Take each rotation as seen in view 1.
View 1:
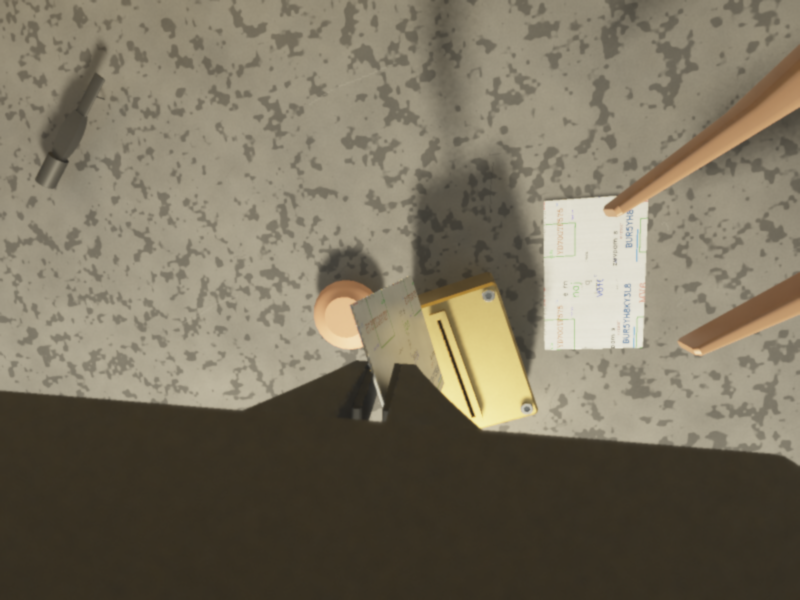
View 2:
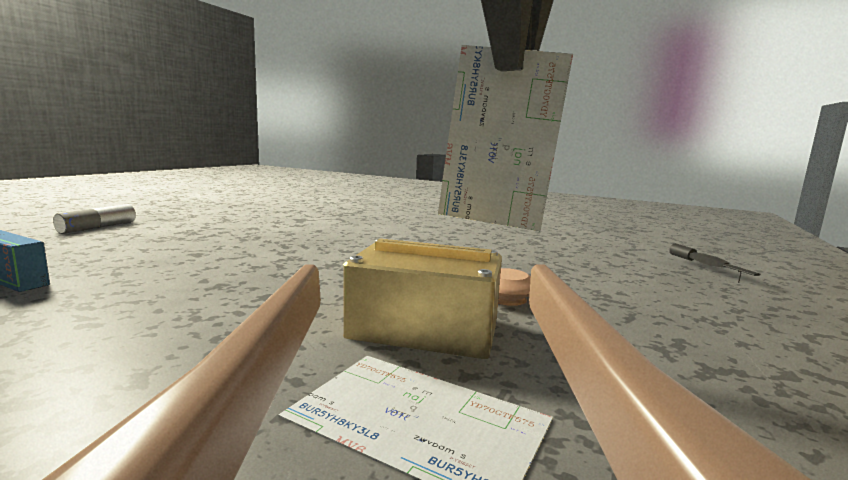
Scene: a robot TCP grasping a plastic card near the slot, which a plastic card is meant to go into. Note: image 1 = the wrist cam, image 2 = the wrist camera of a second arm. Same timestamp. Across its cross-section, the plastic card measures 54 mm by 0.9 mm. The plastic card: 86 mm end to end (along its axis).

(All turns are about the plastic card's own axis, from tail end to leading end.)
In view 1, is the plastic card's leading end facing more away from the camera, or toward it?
away

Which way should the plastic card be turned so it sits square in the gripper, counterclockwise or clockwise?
clockwise

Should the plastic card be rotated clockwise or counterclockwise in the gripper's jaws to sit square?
clockwise
